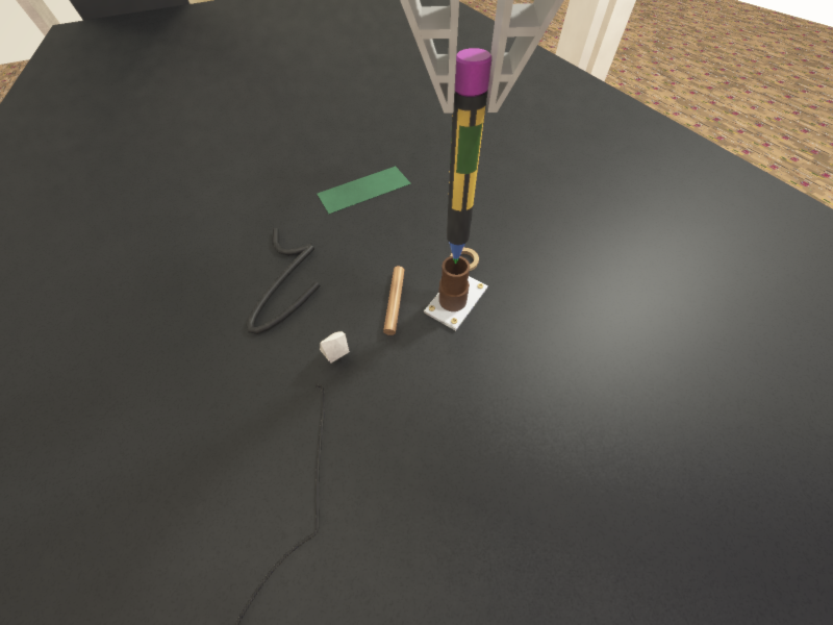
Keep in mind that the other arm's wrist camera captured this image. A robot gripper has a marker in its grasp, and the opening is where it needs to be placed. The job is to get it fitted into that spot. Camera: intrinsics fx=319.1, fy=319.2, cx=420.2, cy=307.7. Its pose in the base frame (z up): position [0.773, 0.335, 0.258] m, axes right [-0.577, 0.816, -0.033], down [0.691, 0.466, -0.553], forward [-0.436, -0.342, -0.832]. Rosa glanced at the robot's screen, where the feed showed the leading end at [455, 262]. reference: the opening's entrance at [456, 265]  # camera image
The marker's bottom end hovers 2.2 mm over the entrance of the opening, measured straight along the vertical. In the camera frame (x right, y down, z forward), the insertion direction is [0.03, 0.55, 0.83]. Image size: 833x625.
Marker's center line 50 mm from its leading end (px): [459, 214]
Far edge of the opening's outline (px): [456, 257]
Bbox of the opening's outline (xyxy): [444, 257, 467, 274]
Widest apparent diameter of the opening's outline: 23 px
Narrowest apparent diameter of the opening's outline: 17 px
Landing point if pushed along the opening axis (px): [455, 264]
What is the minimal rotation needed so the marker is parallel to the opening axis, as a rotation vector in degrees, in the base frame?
[0, 0, 0]
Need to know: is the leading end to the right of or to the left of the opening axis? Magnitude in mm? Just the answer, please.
Left, 0.6 mm
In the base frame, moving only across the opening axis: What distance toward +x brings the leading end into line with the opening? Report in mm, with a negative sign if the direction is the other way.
1.0
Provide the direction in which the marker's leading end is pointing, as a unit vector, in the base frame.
[0.00, 0.00, -1.00]
